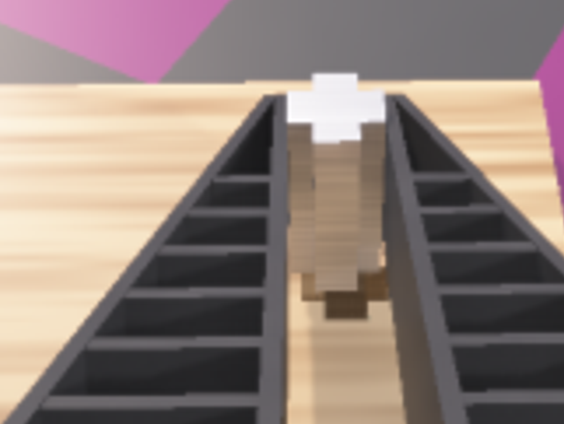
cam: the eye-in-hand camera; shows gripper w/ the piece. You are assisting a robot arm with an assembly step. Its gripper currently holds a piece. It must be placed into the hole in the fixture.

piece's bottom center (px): [335, 256]
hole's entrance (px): [345, 283]
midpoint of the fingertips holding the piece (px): [334, 152]
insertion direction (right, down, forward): [0.00, 0.71, 0.71]
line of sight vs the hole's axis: 36.3°
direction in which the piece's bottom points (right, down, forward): [0.01, 0.74, 0.68]
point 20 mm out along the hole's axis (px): [347, 182]
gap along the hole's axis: 3.2 mm
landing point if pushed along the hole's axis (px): [335, 271]

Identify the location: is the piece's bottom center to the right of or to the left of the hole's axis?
left

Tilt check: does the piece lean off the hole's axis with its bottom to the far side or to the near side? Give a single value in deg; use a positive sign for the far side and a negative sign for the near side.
-2.4

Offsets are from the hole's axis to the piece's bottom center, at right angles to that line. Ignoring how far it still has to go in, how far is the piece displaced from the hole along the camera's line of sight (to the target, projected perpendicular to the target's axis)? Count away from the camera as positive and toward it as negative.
+1.8 mm

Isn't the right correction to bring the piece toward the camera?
Yes
